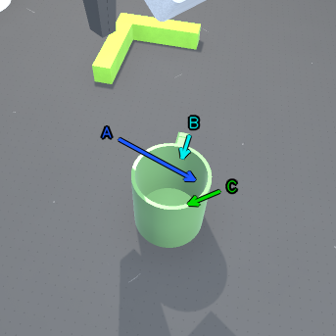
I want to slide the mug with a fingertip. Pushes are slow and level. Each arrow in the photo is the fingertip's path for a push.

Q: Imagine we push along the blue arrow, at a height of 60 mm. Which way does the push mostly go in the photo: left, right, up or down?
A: right

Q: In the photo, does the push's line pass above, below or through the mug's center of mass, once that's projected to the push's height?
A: Above it

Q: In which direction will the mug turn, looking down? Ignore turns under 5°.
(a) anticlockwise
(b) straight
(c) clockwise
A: c
